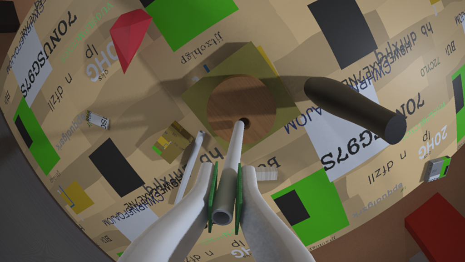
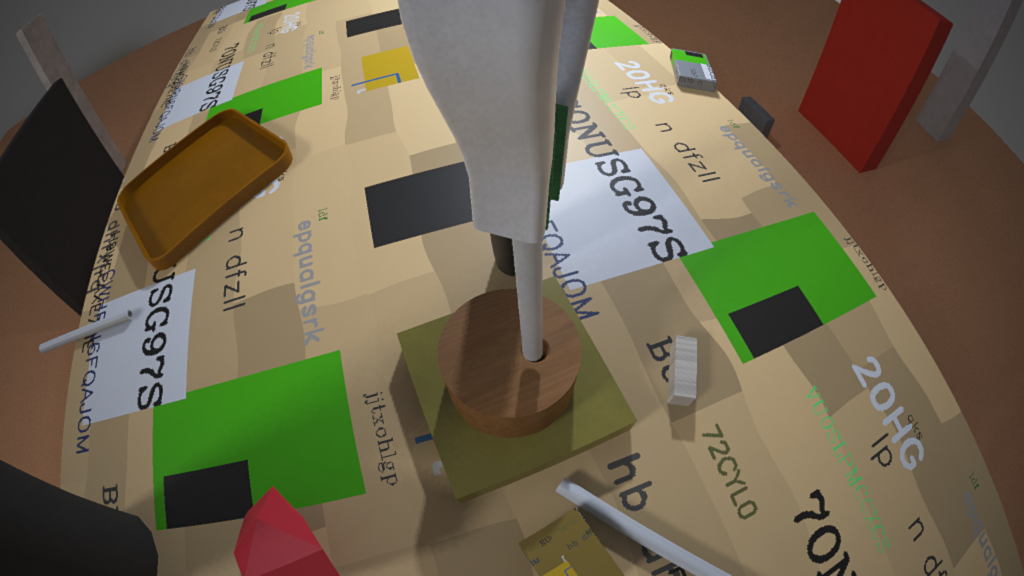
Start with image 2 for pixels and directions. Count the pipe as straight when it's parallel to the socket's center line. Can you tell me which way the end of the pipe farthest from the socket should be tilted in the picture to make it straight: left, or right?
Right

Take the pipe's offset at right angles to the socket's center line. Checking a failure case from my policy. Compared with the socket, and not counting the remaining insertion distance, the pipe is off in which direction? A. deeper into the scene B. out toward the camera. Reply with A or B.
B

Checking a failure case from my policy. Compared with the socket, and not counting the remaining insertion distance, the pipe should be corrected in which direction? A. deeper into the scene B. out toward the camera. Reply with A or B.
A

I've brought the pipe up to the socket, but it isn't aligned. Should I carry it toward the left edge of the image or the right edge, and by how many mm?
The right edge, 1.2 mm

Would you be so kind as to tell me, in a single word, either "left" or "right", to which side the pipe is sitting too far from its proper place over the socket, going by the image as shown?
left

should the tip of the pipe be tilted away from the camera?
no

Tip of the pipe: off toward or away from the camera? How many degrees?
Away, 2°
